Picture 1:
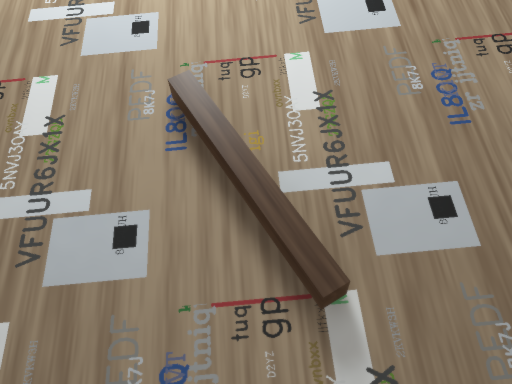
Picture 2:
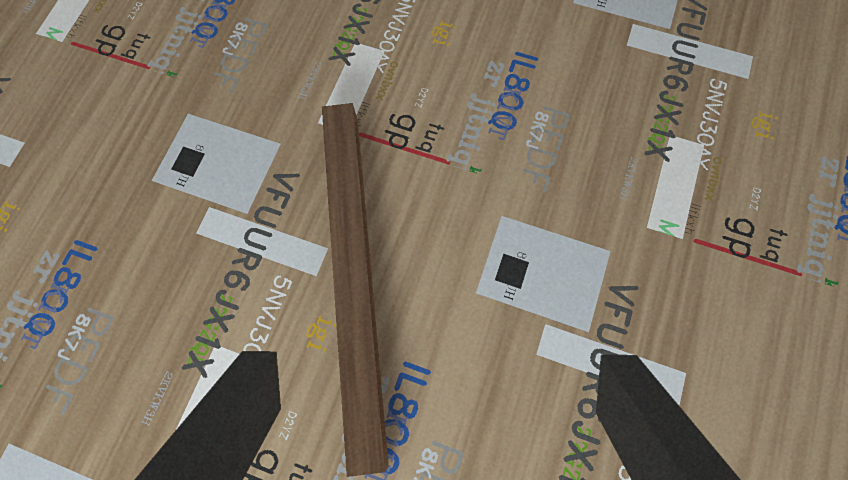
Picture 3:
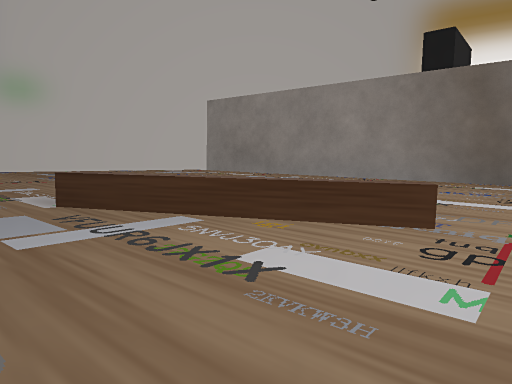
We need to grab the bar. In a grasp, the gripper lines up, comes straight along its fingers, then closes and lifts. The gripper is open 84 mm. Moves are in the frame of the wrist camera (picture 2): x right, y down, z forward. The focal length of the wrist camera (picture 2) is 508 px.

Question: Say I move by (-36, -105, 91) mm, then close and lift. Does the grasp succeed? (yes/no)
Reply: no

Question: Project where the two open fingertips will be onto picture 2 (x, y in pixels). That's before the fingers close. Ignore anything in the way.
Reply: (258, 87) and (446, 86)

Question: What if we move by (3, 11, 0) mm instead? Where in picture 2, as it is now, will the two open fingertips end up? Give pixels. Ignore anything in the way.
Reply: (294, 416) and (609, 420)

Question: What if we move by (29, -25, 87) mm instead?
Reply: (401, 265) and (594, 266)

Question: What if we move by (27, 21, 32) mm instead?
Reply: (389, 415) and (645, 418)

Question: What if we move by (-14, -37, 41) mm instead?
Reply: (275, 240) and (516, 241)

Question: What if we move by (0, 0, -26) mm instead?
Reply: (247, 408) and (637, 413)

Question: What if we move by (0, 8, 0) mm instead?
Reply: (282, 404) and (597, 408)

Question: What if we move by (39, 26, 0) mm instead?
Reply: (424, 472) and (742, 477)
